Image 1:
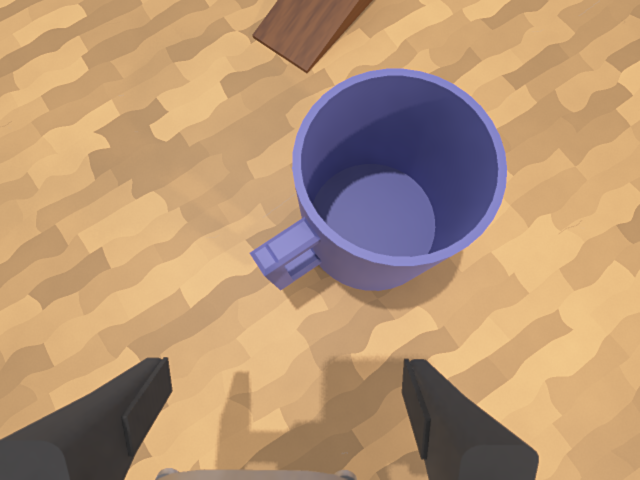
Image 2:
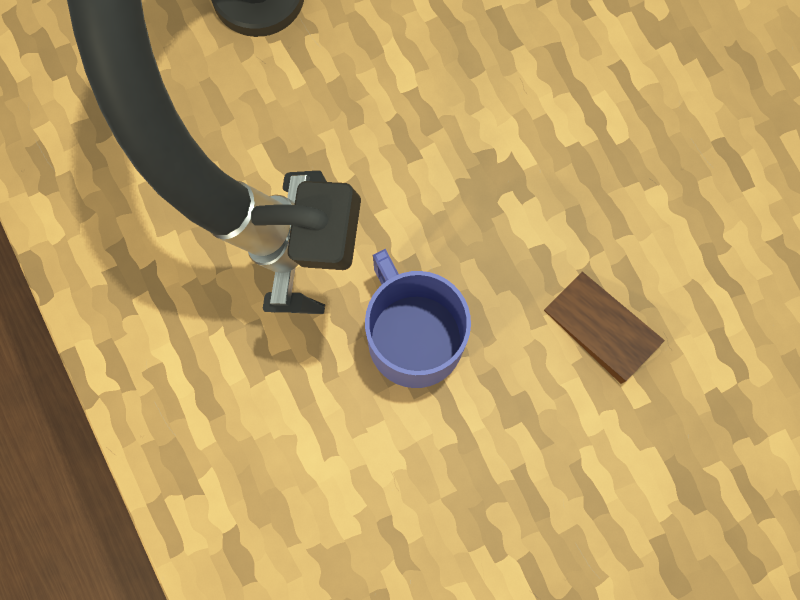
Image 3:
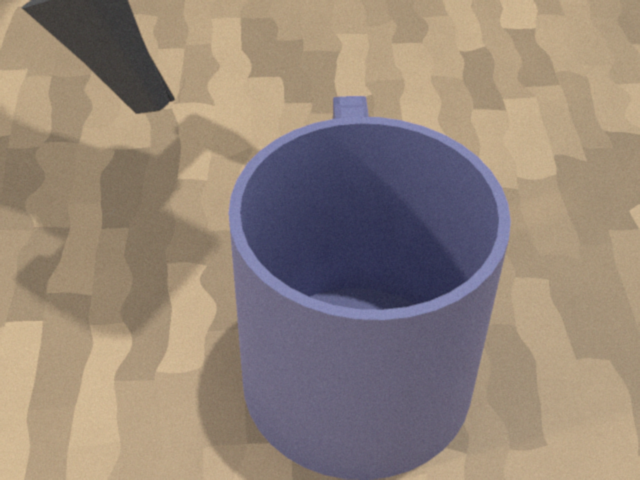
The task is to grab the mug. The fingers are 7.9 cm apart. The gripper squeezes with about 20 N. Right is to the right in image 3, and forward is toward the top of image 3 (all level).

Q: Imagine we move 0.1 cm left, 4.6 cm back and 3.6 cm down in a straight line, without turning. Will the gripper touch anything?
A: No
